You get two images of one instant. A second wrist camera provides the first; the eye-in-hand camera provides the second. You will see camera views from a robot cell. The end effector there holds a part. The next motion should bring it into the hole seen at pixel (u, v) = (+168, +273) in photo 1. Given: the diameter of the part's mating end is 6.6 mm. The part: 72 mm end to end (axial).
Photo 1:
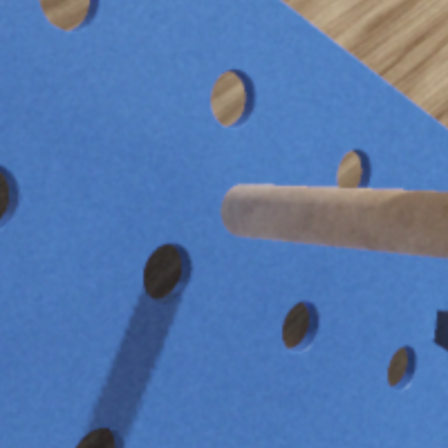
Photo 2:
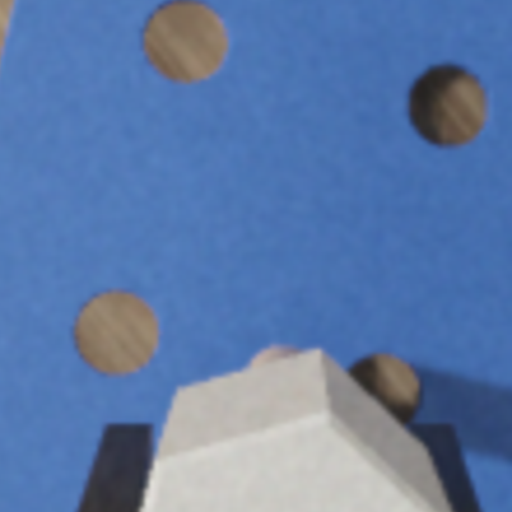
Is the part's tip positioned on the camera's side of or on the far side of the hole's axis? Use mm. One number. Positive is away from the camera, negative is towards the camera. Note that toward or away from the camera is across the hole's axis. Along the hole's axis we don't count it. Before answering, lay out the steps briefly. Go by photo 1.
Tip at [240, 210], hole at [168, 273]
Gap along the axis ≈ 9.9 mm
Pushed straight in, it lands at [190, 200]
Its miss has a component of 3.6 px away from the camera
Scale that way ≈ 6.0 px/mm
Offset = 3.6 / 6.0 = 0.6 mm
Answer: 0.6

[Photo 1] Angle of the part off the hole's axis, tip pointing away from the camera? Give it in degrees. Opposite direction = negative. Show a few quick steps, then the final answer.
If it were straight, the part would be seen about 42° from end-on
It's seen about 35° from end-on
Its tail end leans 42 - 35 = 7° towards the camera, so its tip points away from the camera
Answer: 7

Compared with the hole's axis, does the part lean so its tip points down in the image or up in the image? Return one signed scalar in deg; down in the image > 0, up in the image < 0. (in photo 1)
4

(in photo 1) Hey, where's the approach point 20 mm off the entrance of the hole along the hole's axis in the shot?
[272, 303]

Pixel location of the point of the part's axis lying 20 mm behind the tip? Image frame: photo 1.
[344, 217]

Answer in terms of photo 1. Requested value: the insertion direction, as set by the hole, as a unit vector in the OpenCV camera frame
[-0.72, -0.14, 0.68]

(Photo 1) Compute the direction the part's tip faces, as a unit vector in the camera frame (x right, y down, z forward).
[-0.65, -0.05, 0.76]

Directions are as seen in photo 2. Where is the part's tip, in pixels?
[283, 382]

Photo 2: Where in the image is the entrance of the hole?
[381, 395]

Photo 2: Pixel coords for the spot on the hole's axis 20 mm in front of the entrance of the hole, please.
[412, 403]

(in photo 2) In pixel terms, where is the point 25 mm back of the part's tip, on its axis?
[284, 431]

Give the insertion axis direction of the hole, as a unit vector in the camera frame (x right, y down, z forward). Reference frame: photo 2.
[-0.08, -0.02, 1.00]

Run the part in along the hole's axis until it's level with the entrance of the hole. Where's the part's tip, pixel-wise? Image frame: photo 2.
[274, 379]
